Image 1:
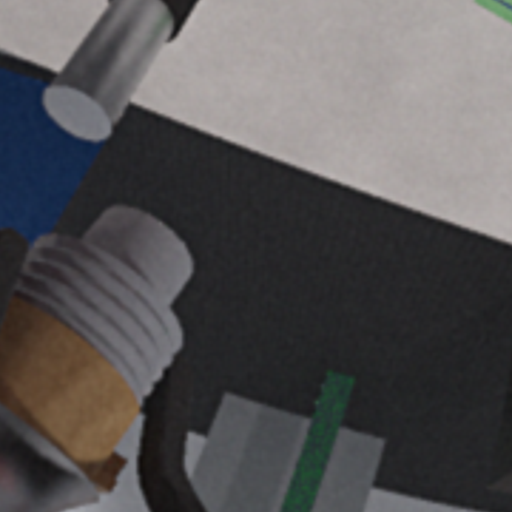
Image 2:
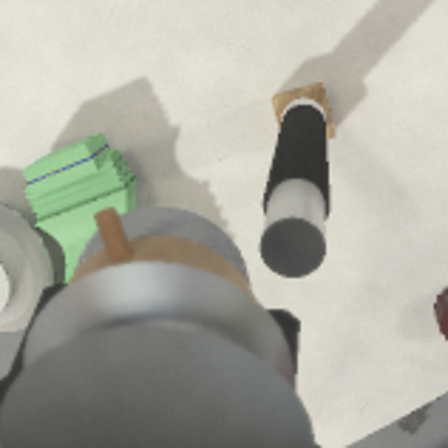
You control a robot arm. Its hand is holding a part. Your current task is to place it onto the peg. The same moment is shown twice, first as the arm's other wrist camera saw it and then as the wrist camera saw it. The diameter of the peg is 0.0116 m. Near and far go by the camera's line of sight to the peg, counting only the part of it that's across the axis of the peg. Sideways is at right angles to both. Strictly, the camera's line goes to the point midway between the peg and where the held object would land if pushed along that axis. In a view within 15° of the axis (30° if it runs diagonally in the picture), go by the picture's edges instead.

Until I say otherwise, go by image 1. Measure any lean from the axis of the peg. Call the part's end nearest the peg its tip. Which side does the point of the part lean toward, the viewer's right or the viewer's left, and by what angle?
The viewer's right, 9.8°
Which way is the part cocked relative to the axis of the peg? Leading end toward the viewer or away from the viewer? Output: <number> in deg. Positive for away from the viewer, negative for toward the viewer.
4.4
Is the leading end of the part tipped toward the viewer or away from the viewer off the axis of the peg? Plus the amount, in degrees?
away, 4.4°
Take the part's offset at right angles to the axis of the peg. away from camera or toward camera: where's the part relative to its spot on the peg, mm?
away from camera, 8.6 mm
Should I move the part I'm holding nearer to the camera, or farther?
I should move it nearer.
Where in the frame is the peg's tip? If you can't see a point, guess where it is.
(76, 114)
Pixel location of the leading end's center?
(146, 244)
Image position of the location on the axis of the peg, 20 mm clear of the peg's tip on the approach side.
(9, 217)
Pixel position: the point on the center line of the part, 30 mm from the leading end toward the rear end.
(30, 392)
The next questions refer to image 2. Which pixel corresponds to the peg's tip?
(292, 248)
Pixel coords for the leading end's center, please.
(163, 256)
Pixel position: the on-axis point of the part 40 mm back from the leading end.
(157, 395)
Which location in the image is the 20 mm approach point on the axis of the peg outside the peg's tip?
(288, 298)
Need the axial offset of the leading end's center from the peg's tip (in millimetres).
9.1 mm
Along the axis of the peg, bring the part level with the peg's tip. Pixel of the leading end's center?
(174, 236)
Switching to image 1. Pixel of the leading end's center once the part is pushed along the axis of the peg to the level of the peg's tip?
(169, 199)
